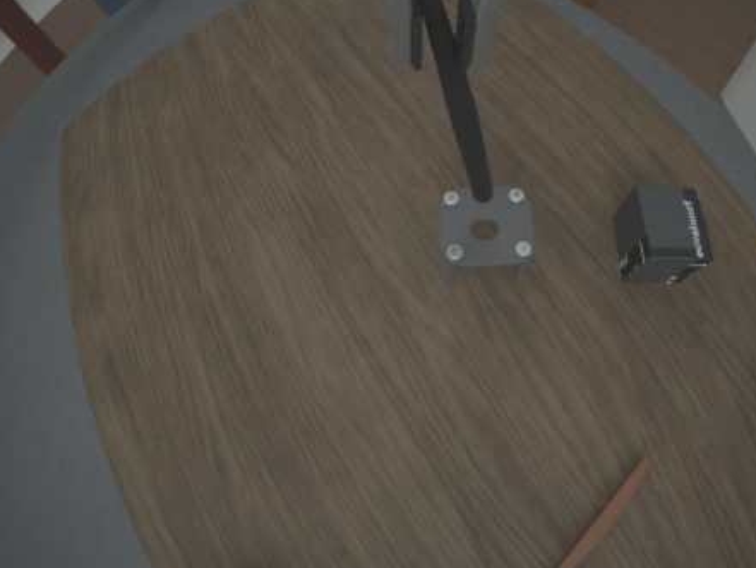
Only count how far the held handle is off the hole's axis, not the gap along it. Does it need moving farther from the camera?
No.
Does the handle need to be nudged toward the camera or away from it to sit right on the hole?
Toward it
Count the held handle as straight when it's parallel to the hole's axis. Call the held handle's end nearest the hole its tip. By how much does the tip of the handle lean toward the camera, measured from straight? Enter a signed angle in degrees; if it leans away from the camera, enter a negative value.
-2.4°
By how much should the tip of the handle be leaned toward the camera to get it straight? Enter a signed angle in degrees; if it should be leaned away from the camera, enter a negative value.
2.4°
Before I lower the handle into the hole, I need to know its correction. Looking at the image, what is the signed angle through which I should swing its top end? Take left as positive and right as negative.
-9.2°
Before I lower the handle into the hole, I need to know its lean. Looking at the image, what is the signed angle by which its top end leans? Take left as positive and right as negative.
9.2°
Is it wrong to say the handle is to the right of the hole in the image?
Yes
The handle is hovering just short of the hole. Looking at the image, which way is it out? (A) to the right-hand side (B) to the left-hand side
B
